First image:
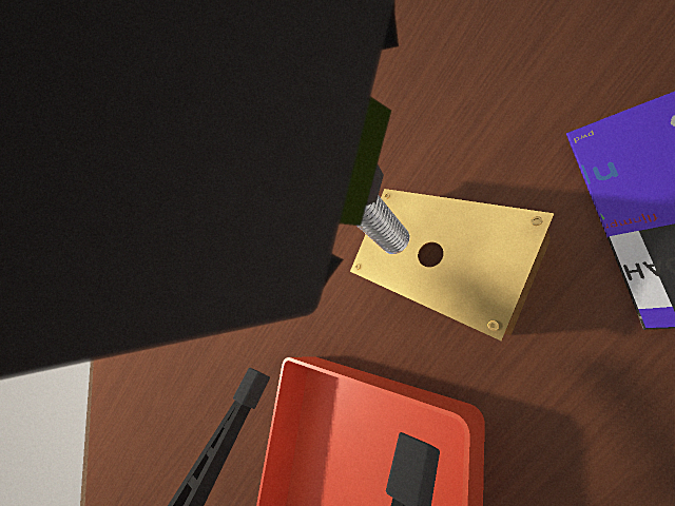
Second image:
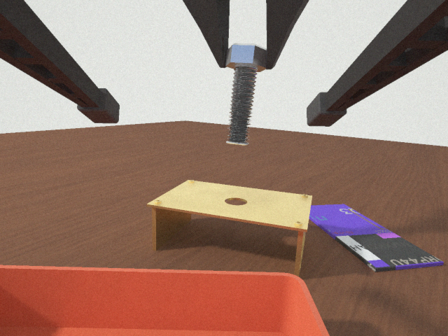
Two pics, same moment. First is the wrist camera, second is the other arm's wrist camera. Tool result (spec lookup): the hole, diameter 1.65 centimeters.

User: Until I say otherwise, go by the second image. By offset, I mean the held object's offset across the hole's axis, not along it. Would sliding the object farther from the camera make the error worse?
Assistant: No

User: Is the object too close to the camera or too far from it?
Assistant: Too close

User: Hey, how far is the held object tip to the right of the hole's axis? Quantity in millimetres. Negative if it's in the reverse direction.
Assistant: -1

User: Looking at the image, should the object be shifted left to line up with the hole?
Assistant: No

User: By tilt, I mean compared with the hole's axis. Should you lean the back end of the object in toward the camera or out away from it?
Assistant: toward
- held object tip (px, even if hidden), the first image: [395, 240]
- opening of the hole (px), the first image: [430, 254]
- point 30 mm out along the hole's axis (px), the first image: [409, 240]
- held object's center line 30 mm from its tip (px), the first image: [368, 212]
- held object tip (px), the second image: [237, 144]
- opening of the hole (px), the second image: [236, 201]
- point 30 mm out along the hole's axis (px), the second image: [238, 160]
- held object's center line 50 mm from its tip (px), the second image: [245, 68]
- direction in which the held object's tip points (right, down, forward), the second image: [-0.11, 0.99, 0.11]
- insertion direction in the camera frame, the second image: [-0.04, 0.97, 0.23]
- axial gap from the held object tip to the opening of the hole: 42 mm
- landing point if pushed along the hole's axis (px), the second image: [234, 203]
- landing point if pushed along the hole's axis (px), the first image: [427, 260]
